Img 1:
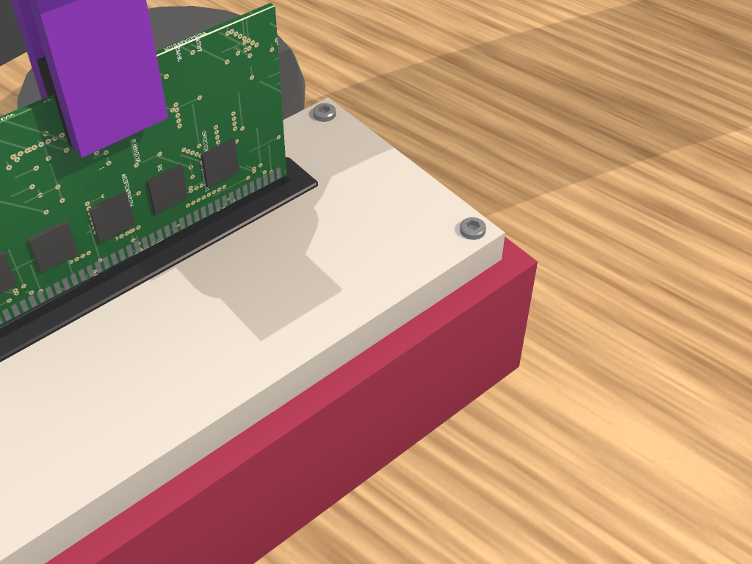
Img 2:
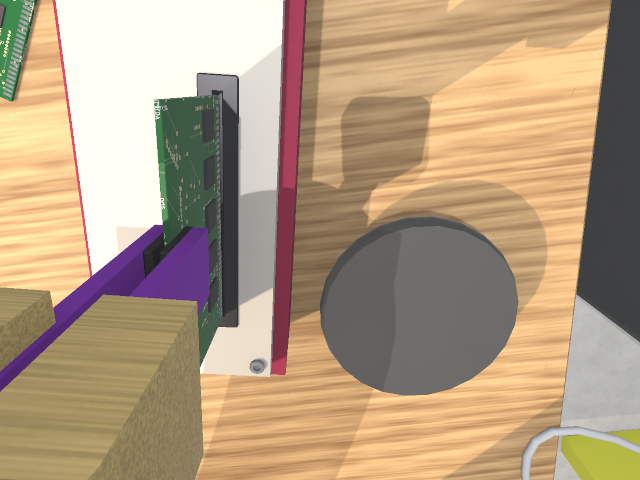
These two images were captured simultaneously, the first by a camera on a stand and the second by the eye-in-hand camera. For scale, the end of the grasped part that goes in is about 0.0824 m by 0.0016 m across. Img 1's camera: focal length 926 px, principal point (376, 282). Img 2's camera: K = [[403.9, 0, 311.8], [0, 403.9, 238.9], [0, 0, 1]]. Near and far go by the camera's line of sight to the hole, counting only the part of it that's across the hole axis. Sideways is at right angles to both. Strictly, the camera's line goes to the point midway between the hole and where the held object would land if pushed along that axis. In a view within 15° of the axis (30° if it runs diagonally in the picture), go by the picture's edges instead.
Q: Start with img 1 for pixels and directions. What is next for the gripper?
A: It's lined up and straight, so slide it straight in.
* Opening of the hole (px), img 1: (142, 255)
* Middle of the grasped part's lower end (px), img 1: (141, 248)
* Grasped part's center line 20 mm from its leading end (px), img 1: (126, 186)
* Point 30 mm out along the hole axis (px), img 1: (113, 157)
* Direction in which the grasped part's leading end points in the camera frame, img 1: [-0.02, 0.65, 0.76]
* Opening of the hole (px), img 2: (219, 214)
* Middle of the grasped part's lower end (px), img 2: (218, 217)
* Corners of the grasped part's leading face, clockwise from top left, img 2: (213, 101), (218, 101), (222, 312), (218, 312)
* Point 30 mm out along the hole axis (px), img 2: (197, 244)
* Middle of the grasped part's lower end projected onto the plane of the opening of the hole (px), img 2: (219, 215)
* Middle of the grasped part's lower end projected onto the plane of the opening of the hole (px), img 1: (143, 254)

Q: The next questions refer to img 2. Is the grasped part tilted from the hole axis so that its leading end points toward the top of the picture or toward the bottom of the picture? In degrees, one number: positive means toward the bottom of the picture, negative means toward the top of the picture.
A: -1
